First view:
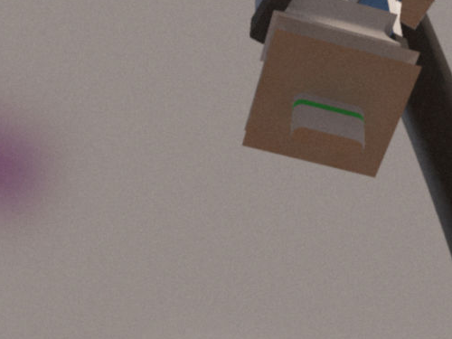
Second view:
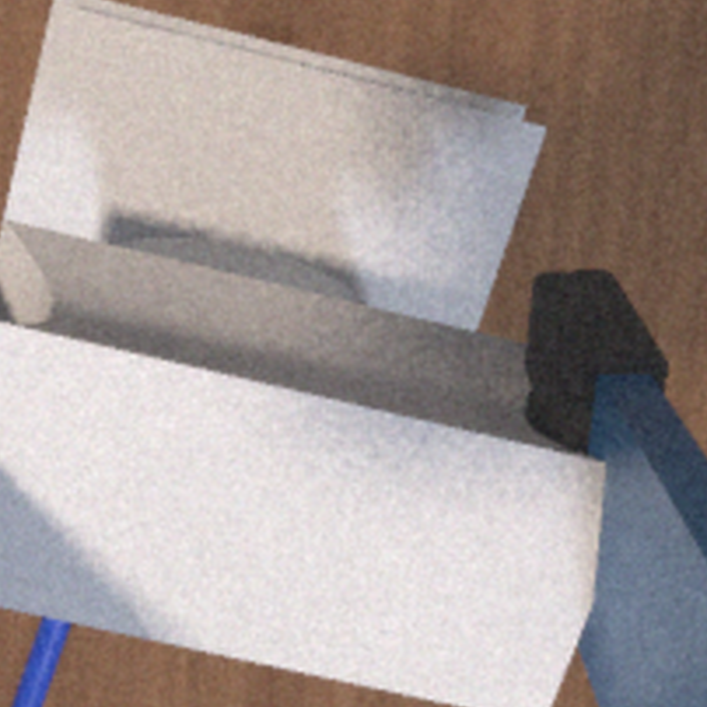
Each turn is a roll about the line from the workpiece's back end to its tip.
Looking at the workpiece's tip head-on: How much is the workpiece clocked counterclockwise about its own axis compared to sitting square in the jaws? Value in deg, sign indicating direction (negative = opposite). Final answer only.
+15
